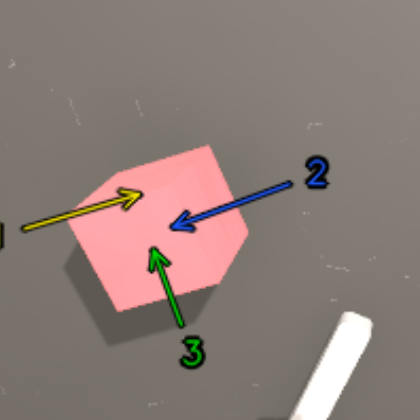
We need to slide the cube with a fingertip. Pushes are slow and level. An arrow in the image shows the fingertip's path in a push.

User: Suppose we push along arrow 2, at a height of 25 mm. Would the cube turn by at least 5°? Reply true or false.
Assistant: false
